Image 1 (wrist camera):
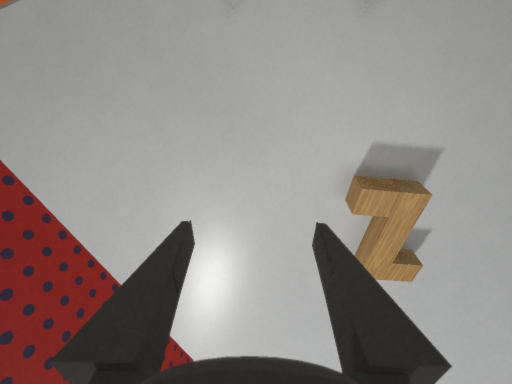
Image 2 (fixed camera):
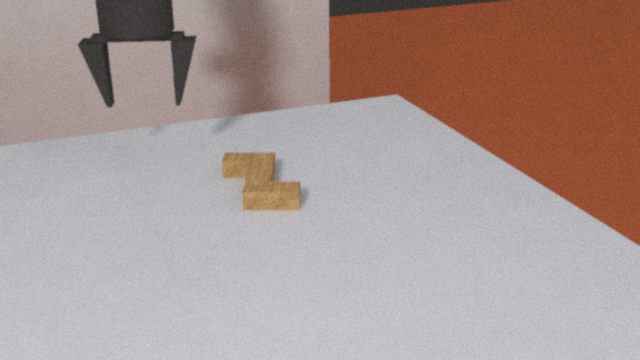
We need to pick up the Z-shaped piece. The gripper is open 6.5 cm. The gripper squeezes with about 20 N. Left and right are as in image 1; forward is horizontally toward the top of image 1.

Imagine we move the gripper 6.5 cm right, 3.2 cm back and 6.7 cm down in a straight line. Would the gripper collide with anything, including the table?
Yes.
